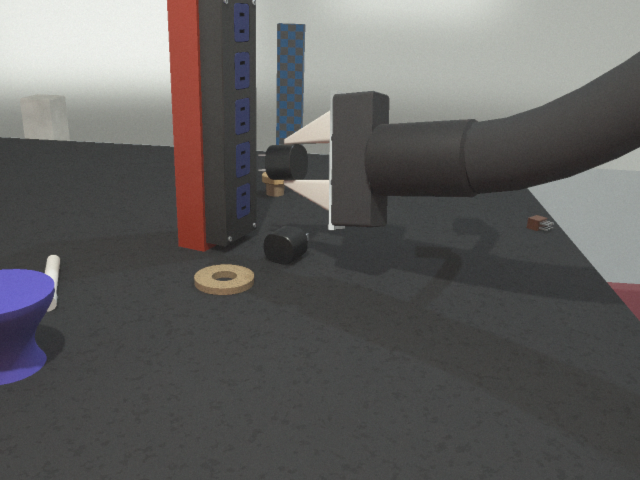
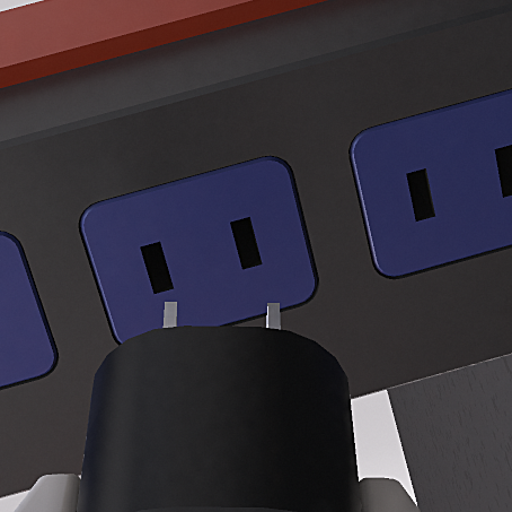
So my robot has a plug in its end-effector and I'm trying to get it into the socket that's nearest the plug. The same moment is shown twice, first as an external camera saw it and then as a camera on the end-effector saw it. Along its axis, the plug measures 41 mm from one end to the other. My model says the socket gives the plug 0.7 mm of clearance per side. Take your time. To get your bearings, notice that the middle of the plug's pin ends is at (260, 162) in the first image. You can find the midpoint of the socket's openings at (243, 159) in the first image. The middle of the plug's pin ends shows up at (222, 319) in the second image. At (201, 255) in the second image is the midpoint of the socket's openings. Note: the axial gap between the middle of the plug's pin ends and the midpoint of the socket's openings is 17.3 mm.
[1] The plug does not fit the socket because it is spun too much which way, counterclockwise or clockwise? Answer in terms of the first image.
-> clockwise
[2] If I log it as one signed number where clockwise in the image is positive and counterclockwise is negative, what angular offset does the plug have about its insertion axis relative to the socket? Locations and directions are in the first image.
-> 13°
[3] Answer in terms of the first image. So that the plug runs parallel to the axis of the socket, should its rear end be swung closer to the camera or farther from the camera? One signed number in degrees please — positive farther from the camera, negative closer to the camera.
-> 11
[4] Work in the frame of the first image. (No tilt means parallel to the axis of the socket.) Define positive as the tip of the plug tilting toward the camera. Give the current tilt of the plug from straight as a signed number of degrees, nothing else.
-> -11
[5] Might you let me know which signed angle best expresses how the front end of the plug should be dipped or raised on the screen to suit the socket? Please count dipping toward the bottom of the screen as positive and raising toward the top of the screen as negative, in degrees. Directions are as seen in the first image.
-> -7°
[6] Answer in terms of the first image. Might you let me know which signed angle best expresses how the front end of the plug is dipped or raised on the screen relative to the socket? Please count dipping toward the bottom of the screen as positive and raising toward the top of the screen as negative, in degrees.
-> +7°
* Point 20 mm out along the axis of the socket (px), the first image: (263, 162)
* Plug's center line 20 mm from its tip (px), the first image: (278, 162)
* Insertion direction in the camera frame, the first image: [-0.91, -0.17, 0.38]
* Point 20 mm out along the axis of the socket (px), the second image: (219, 332)
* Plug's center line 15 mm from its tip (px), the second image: (220, 407)
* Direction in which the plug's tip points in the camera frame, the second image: [0.00, -0.52, 0.85]
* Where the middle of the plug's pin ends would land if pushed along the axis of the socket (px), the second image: (206, 254)
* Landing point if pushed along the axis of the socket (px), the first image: (243, 160)
